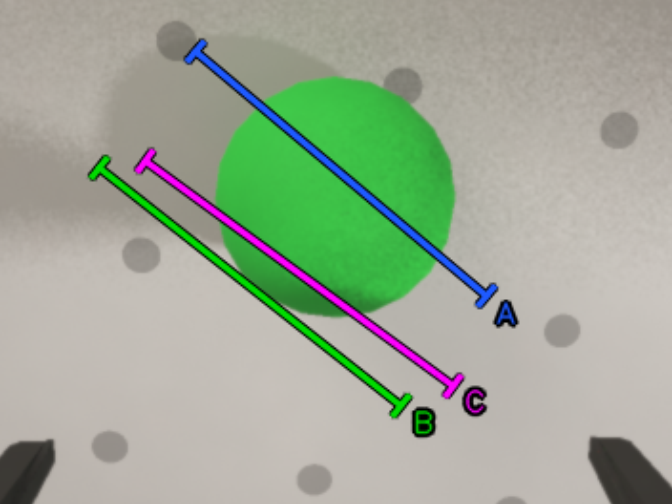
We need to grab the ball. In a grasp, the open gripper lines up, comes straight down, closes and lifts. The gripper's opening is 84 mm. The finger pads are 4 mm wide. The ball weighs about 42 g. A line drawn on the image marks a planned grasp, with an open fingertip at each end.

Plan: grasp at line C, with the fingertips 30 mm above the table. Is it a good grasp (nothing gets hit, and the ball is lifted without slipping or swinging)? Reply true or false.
false
